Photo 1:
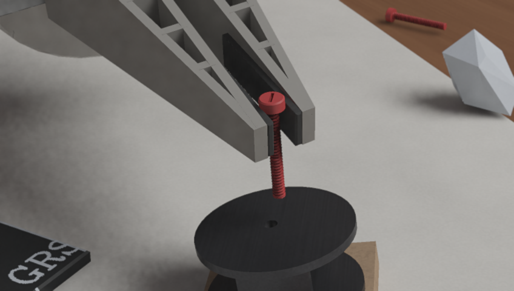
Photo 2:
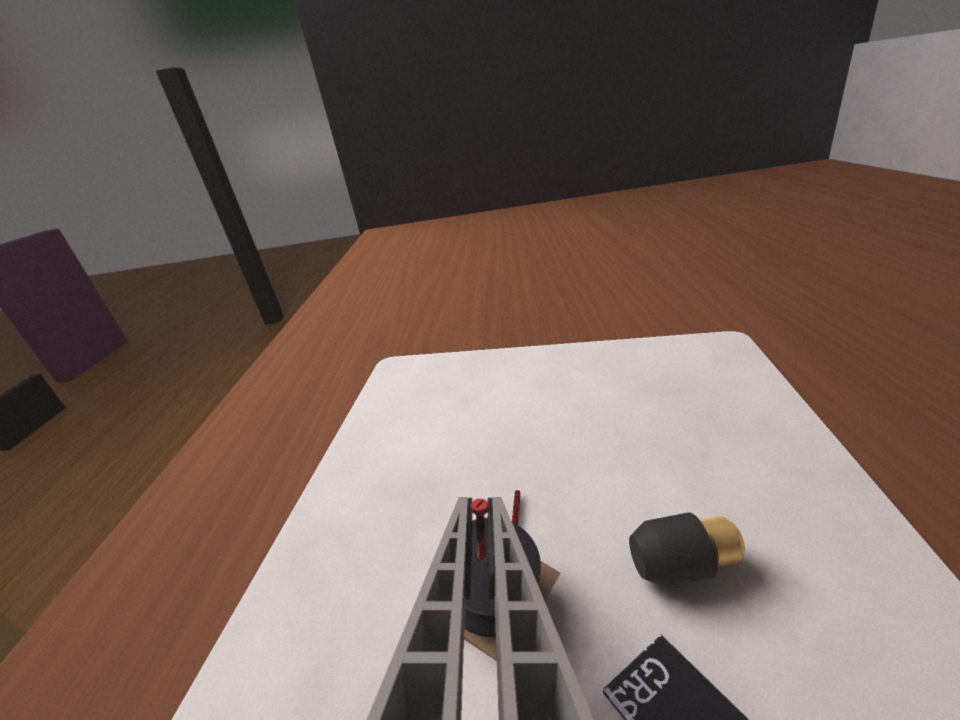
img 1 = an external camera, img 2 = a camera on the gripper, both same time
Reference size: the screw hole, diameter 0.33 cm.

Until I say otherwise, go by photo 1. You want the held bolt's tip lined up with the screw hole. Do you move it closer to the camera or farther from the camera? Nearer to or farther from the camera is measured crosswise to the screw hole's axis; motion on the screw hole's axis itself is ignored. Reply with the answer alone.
closer
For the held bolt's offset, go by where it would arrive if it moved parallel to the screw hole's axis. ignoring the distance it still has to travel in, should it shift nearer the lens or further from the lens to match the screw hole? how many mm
nearer the lens, 2 mm
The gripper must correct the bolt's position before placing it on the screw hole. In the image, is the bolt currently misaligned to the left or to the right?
To the right
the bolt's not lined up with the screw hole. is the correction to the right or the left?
to the left
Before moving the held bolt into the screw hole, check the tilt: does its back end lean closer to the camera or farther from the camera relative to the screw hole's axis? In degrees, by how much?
closer, 7°
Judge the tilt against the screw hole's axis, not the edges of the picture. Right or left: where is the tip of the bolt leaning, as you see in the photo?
left
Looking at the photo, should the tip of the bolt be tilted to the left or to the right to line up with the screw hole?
To the right.
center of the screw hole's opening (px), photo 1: (270, 224)
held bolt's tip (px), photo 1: (279, 195)
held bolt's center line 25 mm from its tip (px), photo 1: (271, 100)
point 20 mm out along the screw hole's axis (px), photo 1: (256, 146)
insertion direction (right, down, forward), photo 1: [0.16, 0.89, 0.43]
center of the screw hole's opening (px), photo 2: (491, 564)
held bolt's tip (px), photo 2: (481, 556)
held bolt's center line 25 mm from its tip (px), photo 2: (479, 505)
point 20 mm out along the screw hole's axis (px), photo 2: (491, 532)
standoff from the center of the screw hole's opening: 6 mm
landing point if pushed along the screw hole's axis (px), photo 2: (481, 565)
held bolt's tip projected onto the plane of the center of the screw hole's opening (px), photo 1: (283, 217)
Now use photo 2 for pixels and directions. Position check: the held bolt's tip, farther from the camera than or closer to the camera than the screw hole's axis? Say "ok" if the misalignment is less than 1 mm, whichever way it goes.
ok
